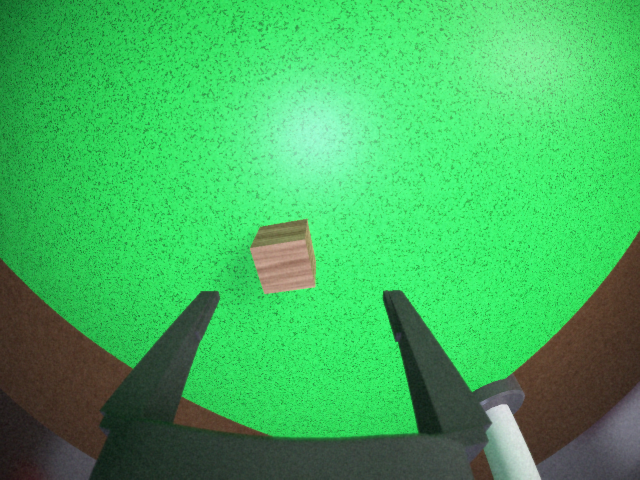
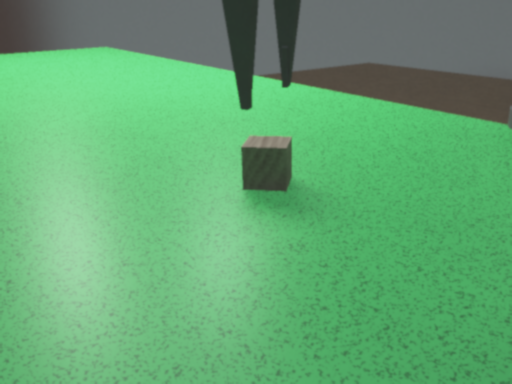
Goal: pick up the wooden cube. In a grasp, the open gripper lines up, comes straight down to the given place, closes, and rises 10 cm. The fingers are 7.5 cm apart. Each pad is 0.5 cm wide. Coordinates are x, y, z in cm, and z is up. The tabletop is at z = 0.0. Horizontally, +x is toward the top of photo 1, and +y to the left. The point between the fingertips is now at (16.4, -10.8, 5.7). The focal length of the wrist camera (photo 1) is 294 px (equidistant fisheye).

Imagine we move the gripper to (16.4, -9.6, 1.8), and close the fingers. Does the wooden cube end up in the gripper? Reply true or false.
true

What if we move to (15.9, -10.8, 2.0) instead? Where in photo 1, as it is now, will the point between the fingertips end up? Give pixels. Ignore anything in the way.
(303, 264)

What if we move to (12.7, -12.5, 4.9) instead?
(334, 340)
